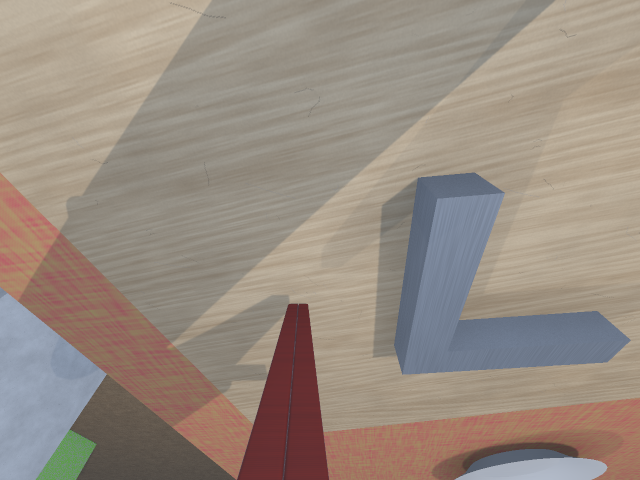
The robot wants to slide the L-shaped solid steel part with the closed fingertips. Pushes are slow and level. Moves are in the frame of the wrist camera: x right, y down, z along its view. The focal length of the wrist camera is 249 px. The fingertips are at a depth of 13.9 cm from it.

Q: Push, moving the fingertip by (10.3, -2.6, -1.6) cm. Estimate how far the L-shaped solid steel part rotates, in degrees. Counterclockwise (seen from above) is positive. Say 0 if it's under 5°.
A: -26

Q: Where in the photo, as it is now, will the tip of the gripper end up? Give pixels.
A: (506, 265)

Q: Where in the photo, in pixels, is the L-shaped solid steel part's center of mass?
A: (474, 318)

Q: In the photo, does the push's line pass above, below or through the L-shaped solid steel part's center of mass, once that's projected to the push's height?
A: Above it
